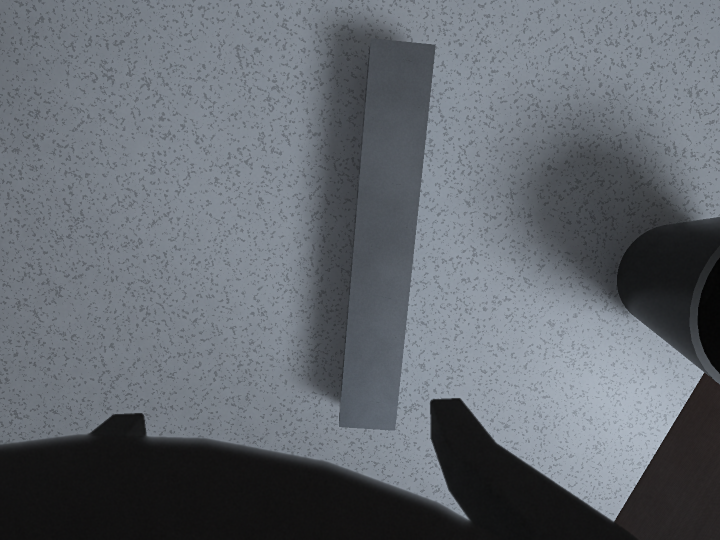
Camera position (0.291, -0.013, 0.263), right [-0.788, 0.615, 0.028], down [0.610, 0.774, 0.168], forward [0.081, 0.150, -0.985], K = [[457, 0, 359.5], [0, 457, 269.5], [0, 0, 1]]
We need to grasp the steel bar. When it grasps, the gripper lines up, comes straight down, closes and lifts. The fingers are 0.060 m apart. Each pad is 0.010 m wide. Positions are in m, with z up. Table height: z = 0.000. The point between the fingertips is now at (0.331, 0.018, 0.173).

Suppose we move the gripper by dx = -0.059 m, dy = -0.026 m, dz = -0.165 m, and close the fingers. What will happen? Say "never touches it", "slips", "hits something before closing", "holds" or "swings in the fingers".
swings in the fingers

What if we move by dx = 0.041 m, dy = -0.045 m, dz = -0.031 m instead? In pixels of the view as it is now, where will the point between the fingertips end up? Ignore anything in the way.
(81, 338)
